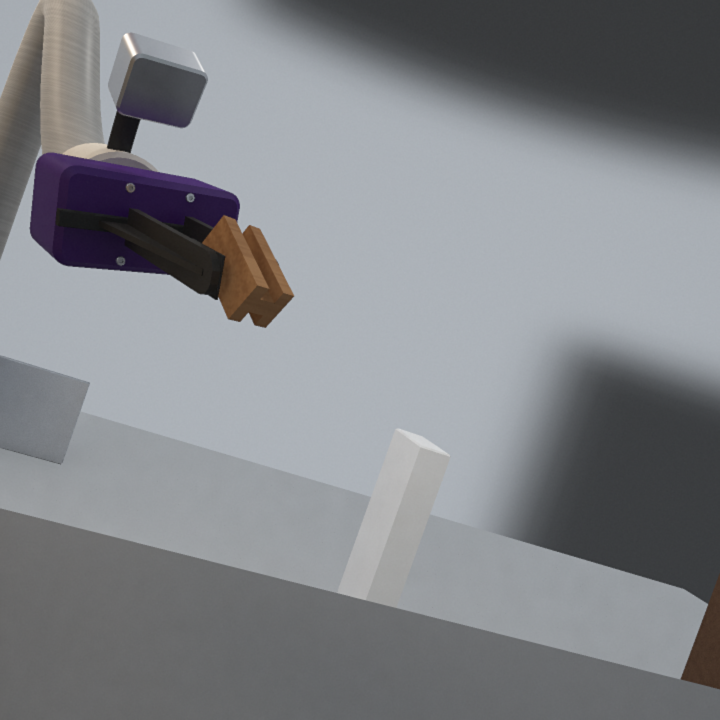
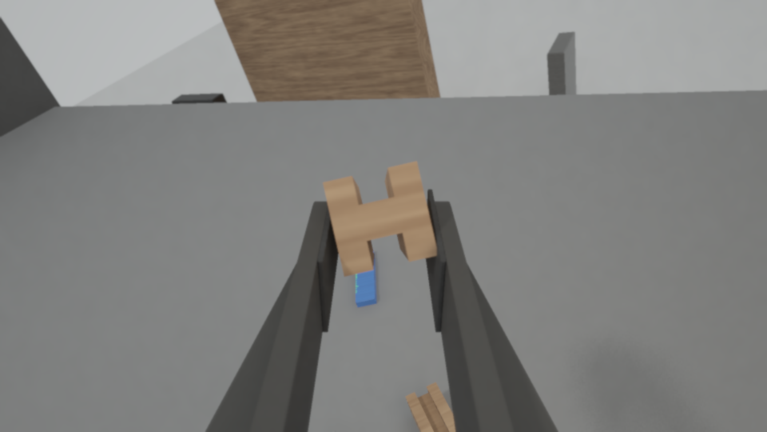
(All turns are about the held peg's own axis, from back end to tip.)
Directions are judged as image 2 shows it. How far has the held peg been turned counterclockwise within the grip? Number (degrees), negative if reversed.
13
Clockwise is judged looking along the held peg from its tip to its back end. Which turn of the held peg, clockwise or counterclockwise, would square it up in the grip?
counterclockwise
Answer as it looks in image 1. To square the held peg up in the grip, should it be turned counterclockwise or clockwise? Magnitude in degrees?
counterclockwise, 13°
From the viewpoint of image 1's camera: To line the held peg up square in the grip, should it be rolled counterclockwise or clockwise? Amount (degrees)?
counterclockwise, 13°
